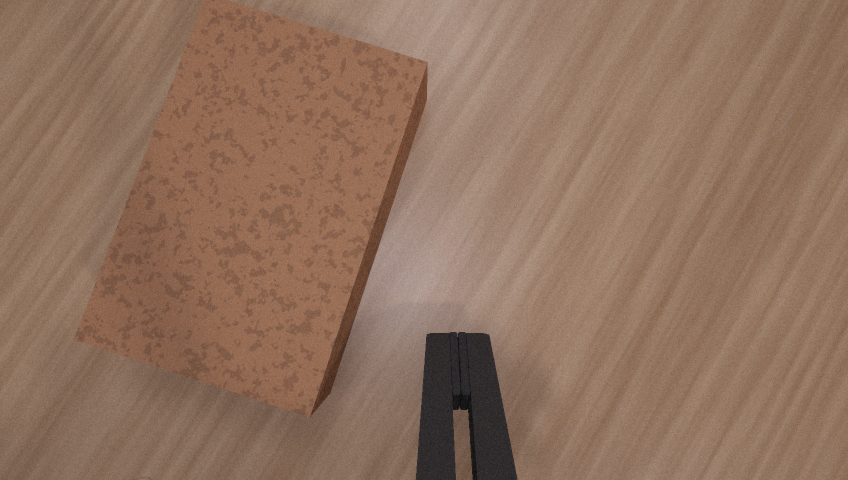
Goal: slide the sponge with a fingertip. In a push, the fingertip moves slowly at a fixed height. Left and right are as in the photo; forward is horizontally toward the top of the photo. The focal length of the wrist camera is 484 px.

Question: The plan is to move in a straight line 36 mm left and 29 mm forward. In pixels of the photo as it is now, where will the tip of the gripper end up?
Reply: [330, 240]

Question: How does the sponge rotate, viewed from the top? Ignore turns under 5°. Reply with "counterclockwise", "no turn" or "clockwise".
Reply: no turn
